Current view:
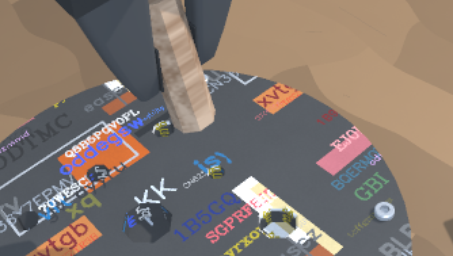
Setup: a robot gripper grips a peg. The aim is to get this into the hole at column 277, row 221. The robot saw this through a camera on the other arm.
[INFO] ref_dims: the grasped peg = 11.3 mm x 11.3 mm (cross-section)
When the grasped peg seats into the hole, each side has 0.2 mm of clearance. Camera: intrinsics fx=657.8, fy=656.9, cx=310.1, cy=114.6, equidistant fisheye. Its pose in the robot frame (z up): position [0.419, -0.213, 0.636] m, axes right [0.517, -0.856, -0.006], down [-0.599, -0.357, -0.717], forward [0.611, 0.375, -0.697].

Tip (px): (195, 120)
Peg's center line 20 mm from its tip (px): (175, 61)
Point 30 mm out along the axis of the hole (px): (273, 160)
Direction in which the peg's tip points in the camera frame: [0.16, 0.77, 0.61]
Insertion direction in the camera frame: [0.01, 0.72, 0.70]
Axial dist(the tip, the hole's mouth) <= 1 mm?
No
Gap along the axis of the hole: 46 mm
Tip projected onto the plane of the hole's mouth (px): (214, 220)
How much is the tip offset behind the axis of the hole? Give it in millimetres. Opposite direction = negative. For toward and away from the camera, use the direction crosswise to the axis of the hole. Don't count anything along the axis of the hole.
4
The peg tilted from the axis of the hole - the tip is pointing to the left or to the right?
Right
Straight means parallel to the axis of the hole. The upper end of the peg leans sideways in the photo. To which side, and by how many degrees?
Left, 7.8°
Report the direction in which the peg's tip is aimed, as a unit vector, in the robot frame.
[0.00, -0.18, -0.98]
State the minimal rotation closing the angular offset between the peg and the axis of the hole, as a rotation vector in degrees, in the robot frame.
[11, 0, 0]
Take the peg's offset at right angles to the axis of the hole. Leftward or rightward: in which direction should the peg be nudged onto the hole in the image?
Rightward
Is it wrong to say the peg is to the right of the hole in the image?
Yes
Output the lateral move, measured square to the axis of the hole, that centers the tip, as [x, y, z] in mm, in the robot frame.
[10.3, -18.1, 0.0]
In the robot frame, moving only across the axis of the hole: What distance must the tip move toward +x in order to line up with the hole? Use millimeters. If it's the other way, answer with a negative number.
10
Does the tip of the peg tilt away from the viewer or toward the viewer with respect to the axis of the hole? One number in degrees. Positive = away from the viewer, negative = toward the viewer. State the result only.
-7.2
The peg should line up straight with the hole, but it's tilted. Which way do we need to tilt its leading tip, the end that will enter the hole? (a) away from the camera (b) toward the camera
a
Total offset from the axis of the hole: 21 mm
